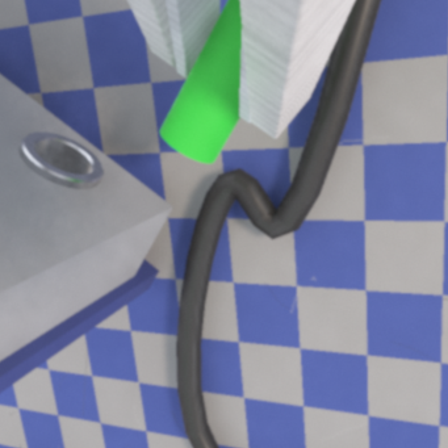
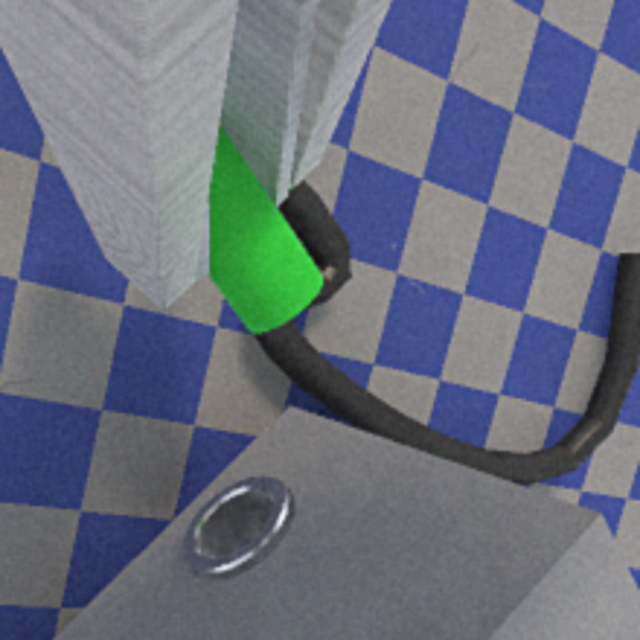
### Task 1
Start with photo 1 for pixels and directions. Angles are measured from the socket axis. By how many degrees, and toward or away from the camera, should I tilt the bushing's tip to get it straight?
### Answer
3 degrees, away from the camera.

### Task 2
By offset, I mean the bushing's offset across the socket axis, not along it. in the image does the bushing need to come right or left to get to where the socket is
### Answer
left

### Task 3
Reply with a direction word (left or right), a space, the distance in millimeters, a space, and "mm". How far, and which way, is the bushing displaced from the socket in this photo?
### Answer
right 20.0 mm

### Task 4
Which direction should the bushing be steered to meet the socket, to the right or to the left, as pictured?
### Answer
It should be steered to the left.

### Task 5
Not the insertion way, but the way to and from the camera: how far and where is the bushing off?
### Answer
11.1 mm too close to the camera

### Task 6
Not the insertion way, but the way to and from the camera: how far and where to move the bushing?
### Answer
11.1 mm farther from the camera
